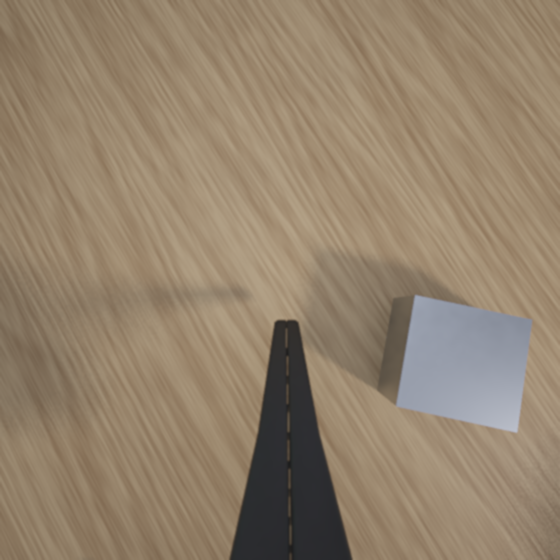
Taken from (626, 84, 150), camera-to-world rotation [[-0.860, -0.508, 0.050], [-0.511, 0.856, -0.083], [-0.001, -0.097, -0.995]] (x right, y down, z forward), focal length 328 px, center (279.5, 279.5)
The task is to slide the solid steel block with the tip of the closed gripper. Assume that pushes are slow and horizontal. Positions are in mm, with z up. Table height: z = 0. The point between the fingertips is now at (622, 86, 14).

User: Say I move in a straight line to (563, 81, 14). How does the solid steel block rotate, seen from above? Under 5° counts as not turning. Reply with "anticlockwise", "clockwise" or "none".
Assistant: anticlockwise

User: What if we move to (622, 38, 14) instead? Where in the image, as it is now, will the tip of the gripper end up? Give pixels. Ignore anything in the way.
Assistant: (344, 223)

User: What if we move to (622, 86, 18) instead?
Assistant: (286, 322)
